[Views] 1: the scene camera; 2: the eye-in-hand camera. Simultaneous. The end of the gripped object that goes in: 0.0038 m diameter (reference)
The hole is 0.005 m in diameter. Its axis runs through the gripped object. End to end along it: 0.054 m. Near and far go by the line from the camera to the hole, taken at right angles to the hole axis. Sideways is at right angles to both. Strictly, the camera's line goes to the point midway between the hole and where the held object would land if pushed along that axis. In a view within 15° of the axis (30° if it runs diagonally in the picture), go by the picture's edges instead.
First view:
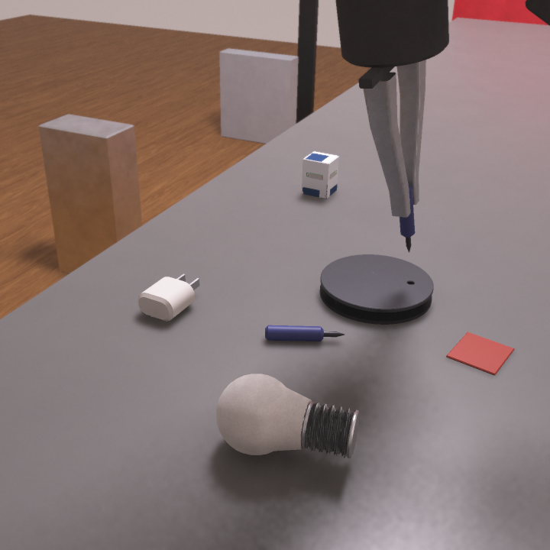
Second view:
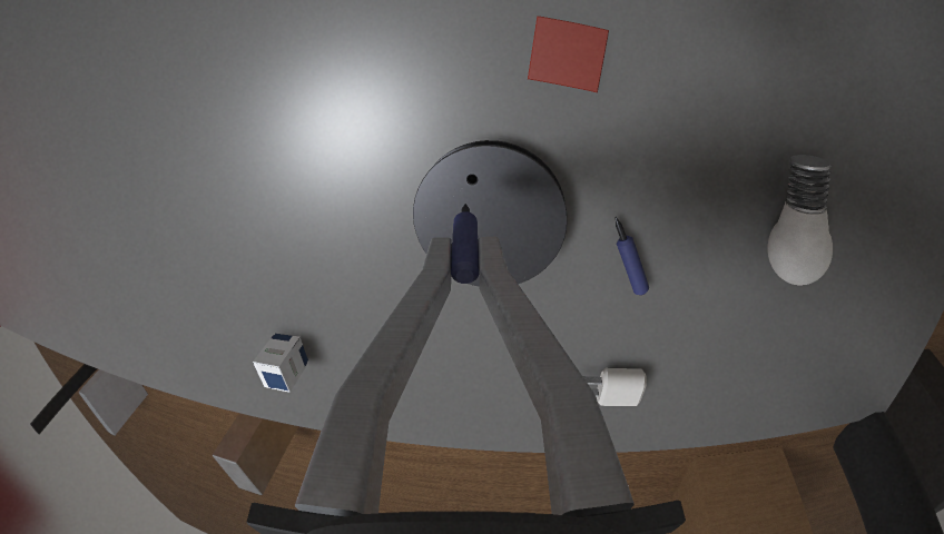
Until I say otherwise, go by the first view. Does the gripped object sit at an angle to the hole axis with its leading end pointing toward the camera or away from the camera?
away
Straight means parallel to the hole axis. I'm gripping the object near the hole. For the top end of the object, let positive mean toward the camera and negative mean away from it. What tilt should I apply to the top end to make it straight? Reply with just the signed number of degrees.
-6.3
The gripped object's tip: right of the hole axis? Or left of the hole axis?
left
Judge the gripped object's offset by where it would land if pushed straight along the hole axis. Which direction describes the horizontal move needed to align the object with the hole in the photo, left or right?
Right
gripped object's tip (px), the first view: (409, 252)
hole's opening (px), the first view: (410, 282)
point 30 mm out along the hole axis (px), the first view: (415, 246)
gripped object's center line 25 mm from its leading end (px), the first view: (407, 222)
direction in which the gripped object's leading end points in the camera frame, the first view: [0.16, 0.83, 0.54]
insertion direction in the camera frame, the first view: [-0.02, 0.88, 0.48]
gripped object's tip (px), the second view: (465, 204)
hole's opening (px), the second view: (472, 179)
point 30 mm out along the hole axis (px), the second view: (462, 199)
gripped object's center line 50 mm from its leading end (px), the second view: (464, 270)
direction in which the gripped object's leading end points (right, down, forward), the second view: [-0.01, -0.61, 0.80]
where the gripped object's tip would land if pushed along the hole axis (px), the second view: (472, 187)
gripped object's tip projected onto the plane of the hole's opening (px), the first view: (405, 281)
